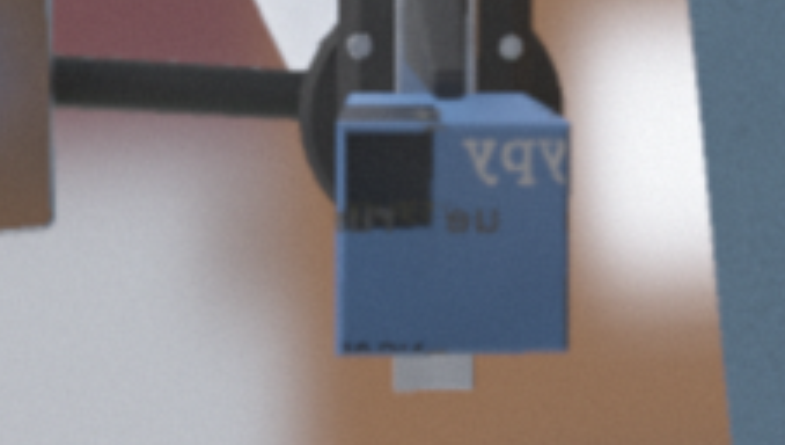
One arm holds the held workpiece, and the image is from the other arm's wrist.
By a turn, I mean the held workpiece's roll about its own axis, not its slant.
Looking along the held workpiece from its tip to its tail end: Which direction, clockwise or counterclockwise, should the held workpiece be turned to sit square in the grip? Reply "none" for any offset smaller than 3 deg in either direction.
none

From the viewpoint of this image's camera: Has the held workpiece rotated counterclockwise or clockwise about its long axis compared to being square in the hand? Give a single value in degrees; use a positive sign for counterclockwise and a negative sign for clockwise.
0
